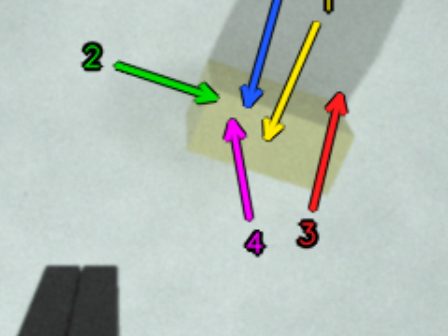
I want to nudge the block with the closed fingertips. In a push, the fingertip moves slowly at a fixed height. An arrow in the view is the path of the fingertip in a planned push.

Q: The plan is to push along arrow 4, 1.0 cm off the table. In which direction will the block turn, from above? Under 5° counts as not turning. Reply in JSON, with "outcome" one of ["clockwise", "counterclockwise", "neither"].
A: {"outcome": "clockwise"}
